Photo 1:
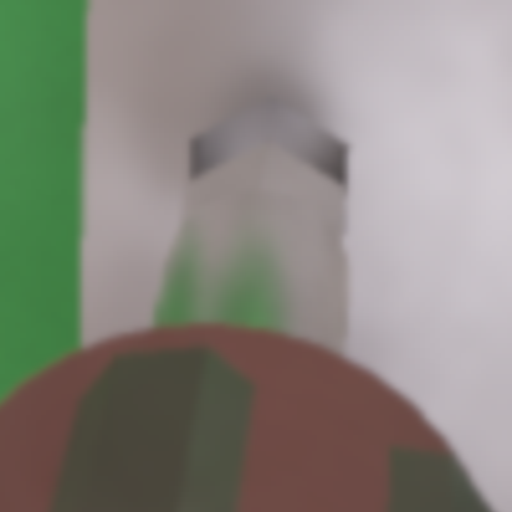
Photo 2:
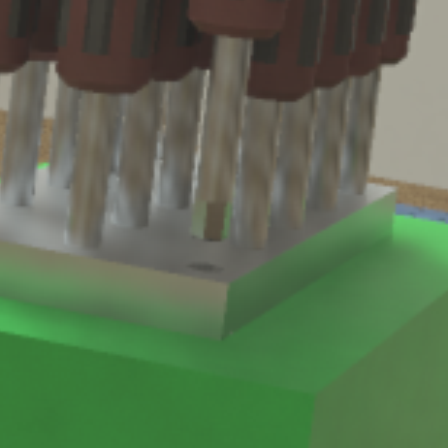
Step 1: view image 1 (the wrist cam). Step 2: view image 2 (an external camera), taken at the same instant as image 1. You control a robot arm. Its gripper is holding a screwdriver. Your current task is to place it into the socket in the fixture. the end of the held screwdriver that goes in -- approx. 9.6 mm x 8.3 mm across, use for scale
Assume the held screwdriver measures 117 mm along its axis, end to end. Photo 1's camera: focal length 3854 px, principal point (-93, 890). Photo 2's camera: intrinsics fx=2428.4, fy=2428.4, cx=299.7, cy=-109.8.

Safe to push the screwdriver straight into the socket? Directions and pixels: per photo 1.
Yes. It's lined up and straight, so push it straight in.
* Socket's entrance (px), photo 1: (267, 186)
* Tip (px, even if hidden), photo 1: (265, 226)
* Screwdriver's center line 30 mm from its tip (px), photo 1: (236, 408)
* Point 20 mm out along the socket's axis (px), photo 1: (251, 296)
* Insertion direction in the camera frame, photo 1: [0.13, -0.44, 0.89]
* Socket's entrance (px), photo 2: (205, 267)
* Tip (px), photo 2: (208, 237)
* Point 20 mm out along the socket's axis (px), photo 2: (215, 188)
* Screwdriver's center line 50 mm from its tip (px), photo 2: (233, 39)
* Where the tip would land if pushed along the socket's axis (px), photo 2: (205, 267)
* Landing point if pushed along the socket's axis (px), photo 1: (271, 186)
